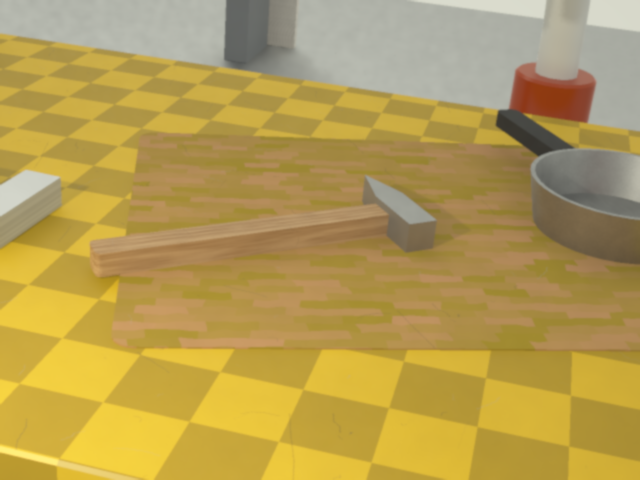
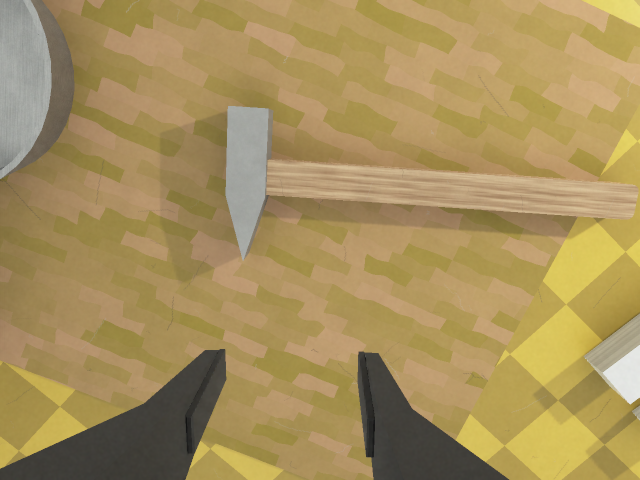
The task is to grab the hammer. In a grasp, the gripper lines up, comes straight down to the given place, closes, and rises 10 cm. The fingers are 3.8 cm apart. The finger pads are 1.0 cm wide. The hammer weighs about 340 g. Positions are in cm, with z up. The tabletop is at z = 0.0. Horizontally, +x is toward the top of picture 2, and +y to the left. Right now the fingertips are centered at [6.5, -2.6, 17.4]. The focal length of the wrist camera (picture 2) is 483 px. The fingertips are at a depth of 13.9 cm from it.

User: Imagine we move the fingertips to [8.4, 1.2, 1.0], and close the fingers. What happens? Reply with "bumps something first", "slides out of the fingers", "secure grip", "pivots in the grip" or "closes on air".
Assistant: secure grip

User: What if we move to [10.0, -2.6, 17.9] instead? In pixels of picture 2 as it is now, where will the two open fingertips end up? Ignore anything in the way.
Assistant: [217, 251] and [360, 253]

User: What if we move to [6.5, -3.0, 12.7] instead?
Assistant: [262, 307] and [361, 309]

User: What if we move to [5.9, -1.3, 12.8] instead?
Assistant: [218, 324] and [316, 325]

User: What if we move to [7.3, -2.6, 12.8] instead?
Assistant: [250, 289] and [351, 290]

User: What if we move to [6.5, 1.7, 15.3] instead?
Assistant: [112, 334] and [226, 335]

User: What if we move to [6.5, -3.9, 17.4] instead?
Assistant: [271, 364] and [403, 366]

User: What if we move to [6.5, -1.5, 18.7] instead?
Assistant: [176, 386] and [321, 388]
